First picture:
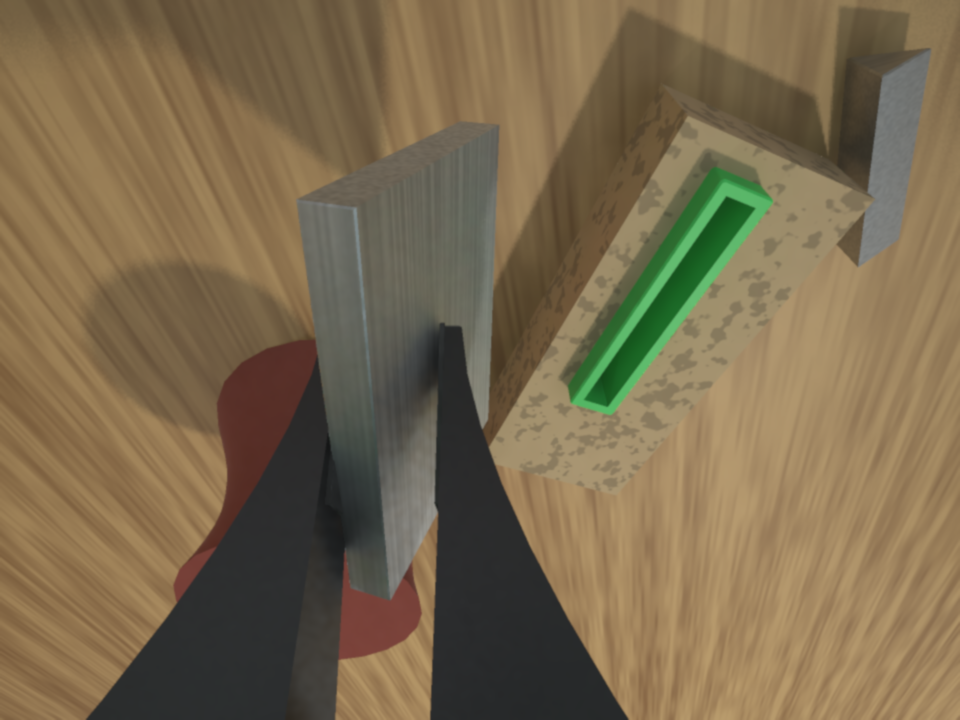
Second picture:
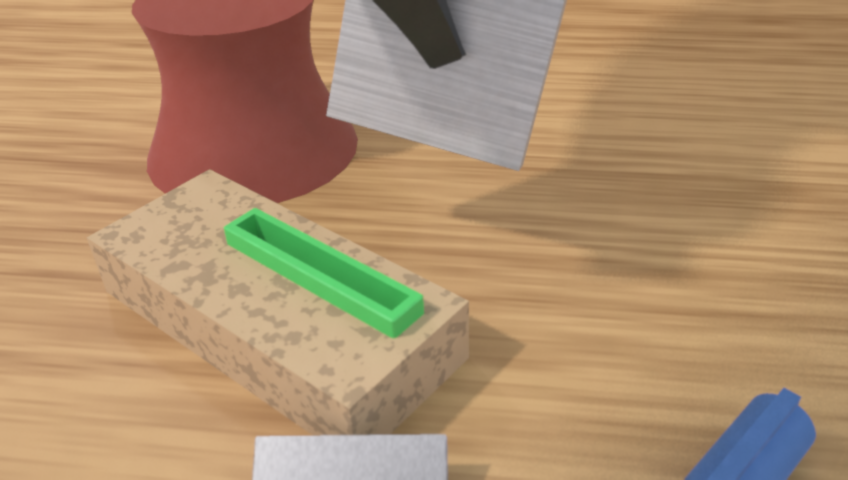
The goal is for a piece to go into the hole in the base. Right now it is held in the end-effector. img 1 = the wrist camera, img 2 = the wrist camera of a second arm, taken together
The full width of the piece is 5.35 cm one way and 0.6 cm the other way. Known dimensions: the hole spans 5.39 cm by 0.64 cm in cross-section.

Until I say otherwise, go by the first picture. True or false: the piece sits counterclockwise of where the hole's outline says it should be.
True.
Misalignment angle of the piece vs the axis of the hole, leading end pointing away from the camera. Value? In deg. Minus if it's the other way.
14
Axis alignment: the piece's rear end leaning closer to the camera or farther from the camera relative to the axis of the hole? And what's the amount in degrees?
Closer, 14 degrees
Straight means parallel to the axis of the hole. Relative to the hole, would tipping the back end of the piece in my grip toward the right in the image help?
Yes
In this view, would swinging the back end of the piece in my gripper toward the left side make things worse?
Yes
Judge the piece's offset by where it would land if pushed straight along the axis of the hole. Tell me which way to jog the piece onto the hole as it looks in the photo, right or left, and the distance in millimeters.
Right, 32 millimeters
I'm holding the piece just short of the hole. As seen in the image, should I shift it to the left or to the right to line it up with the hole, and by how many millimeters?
To the right, 32 mm
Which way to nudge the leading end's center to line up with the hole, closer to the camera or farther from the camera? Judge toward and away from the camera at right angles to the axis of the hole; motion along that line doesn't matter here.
Farther
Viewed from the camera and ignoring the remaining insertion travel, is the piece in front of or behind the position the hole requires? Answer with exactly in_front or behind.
in_front
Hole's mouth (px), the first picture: (658, 316)
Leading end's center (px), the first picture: (476, 289)
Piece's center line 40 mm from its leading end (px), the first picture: (364, 425)
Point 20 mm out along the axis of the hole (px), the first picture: (684, 381)
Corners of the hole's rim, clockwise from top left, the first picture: (726, 195), (756, 208), (607, 407), (583, 400)
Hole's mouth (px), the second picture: (317, 258)
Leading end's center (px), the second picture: (423, 141)
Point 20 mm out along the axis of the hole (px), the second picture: (307, 191)
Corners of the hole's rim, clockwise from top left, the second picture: (235, 225), (254, 213), (410, 295), (391, 310)
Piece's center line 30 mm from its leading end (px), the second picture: (448, 27)
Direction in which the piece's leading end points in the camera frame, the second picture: [-0.21, 0.90, 0.38]
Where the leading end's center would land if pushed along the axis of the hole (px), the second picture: (425, 185)
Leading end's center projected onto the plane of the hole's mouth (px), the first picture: (476, 248)
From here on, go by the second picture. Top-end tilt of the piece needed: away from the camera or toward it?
The top end needs tilting 14° toward the camera.
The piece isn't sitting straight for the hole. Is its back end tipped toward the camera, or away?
Away
